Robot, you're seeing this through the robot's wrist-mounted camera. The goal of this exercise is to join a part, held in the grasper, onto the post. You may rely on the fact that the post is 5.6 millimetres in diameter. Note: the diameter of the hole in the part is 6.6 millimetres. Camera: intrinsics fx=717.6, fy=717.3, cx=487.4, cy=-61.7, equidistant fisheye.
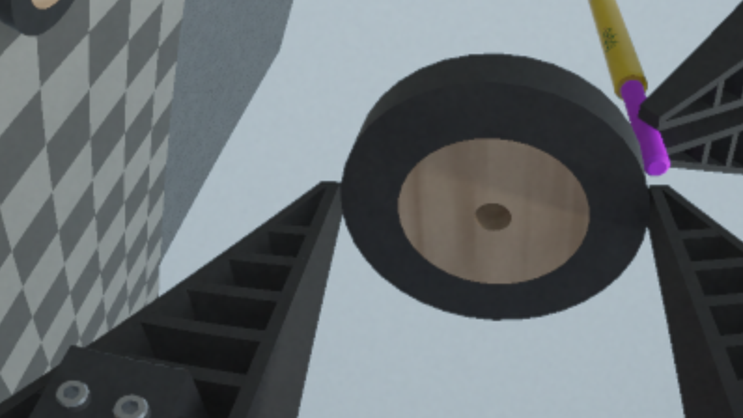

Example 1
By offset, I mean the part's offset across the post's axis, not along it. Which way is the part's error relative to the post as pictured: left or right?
Left
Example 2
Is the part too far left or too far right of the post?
left
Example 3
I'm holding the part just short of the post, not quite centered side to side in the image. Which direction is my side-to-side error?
Leftward.
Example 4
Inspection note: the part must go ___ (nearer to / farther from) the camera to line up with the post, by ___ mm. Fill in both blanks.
Farther from, 9 mm
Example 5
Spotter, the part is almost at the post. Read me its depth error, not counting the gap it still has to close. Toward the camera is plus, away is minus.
+9 mm
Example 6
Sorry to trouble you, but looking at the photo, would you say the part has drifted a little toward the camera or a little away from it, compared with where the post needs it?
toward
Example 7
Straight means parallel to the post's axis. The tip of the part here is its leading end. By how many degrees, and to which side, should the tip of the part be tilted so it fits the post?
4° to the left
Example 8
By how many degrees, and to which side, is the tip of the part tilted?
4° to the right
